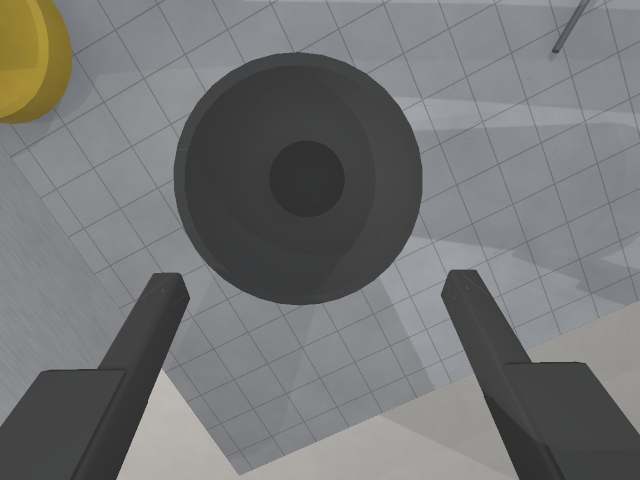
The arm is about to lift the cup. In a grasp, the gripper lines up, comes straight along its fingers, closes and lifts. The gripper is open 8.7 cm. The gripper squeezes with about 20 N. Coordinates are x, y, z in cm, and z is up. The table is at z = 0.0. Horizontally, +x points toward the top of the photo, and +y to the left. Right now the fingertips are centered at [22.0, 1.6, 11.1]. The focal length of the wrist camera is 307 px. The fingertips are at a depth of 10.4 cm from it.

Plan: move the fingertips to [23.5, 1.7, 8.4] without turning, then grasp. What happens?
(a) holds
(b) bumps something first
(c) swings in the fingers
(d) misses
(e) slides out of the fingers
a

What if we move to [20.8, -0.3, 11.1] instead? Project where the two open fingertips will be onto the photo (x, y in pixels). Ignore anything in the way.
[245, 315] and [494, 312]

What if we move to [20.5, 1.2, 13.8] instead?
[167, 373] and [495, 368]
